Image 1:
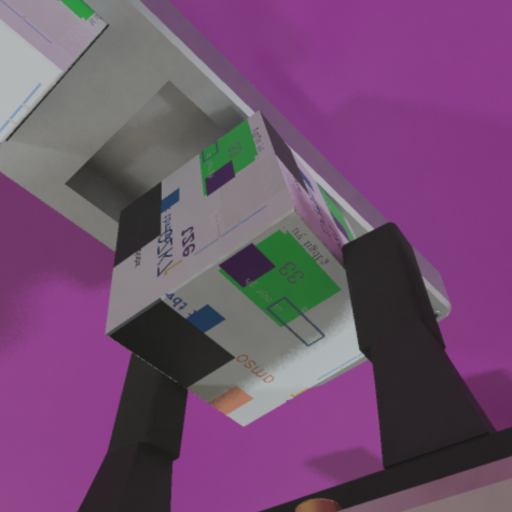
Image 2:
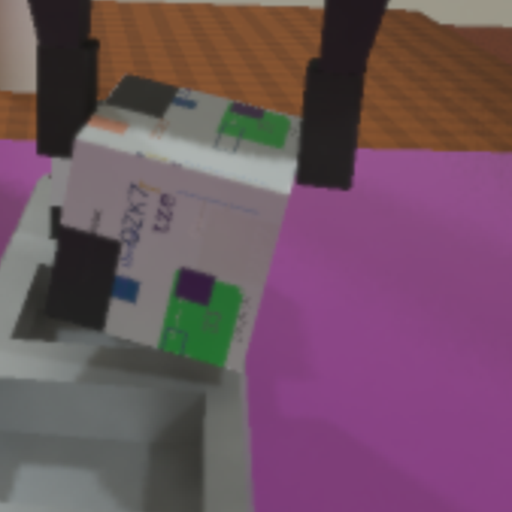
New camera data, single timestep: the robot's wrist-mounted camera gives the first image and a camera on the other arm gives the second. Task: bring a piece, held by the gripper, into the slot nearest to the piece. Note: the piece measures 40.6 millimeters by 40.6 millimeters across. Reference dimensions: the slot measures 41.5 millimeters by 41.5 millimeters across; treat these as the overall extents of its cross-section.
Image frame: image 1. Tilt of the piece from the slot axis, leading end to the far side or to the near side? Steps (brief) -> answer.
Leading end at [240, 216]
30 mm back along its center line: [257, 299]
If it were straight, that would be at [231, 303]
The difference has a component of 6.8 px to the near side
At about 3.54 px/mm, that's 6.8 / 3.54 = 1.9 mm
Its back end leans asin(1.9 / 30) = 4° that way, so its leading end points to the far side
So: far side

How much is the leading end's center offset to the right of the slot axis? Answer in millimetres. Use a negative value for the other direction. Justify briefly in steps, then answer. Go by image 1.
Leading end at [240, 216], slot at [178, 188]
Gap along the axis ≈ 8.9 mm
Pushed straight in, it lands at [242, 196]
Its miss has a component of 65.0 px right
Scale that way ≈ 3.86 px/mm
Offset = 65.0 / 3.86 = 16.8 mm
So: 16.8

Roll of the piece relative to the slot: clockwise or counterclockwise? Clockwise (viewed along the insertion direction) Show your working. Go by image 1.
Across its leading end, its midline runs from [177, 259] to [307, 170]
Matched to the slot, that would run from [185, 265] to [300, 163]
So it's rolled about 8° clockwise
So: clockwise

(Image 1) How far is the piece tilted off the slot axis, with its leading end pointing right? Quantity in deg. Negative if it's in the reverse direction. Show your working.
Leading end at [240, 216]
30 mm back along its center line: [257, 299]
If it were straight, that would be at [231, 303]
The difference has a component of 25.0 px right
At about 4.9 px/mm, that's 25.0 / 4.9 = 5.1 mm
Its back end leans asin(5.1 / 30) = 10° that way, so its leading end points left
So: -10
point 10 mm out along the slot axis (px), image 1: [171, 210]
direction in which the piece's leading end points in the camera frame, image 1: [-0.18, -0.56, 0.81]
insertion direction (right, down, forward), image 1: [0.00, -0.59, 0.81]
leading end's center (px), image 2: [161, 296]
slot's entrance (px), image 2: [115, 305]
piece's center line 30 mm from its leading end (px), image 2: [189, 171]
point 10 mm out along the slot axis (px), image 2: [117, 264]
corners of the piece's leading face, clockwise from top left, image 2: [94, 231], [264, 278], [240, 373], [43, 316]
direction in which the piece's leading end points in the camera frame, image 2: [-0.18, 0.89, 0.42]
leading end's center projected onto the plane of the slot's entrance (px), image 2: [158, 334]

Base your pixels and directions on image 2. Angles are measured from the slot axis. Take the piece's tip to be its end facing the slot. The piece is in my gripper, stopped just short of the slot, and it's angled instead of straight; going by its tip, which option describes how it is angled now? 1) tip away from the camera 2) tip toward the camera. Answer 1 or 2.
1

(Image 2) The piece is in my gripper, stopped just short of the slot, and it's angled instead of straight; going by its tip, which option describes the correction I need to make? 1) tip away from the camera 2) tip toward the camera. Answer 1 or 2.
2
